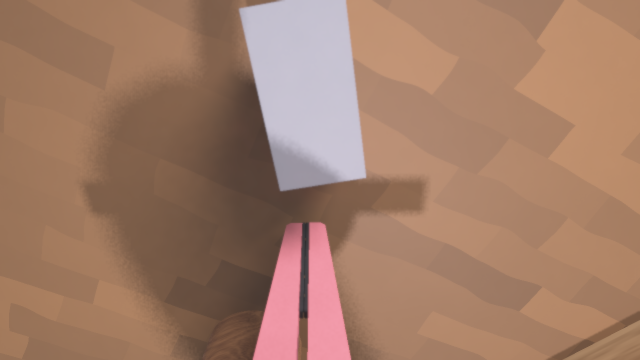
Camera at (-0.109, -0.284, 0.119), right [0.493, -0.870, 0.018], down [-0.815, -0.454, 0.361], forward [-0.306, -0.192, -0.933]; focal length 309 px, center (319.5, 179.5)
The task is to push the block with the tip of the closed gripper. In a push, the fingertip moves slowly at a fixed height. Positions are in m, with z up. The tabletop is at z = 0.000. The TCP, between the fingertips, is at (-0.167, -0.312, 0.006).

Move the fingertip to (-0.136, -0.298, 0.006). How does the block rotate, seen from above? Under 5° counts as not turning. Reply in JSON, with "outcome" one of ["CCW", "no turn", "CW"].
{"outcome": "no turn"}
